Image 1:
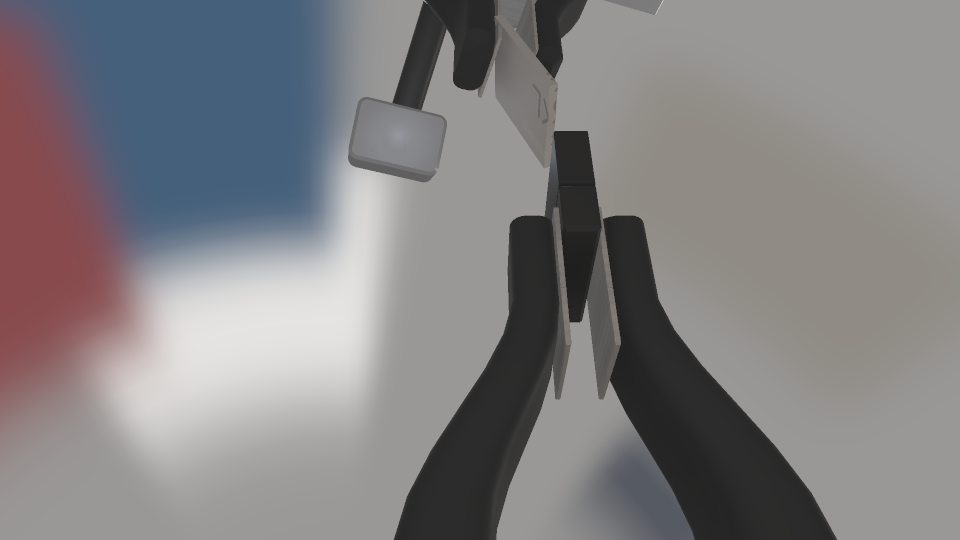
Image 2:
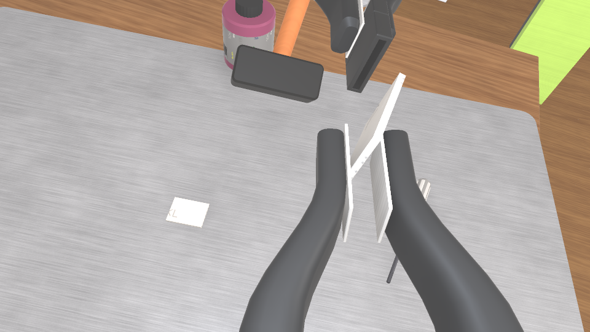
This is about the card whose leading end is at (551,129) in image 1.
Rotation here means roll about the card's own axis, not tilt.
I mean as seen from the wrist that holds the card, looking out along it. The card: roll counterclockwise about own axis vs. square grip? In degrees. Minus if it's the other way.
-19

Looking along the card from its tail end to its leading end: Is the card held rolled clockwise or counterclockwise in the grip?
clockwise

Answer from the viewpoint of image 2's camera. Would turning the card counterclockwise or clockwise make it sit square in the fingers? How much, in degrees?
counterclockwise, 19 degrees
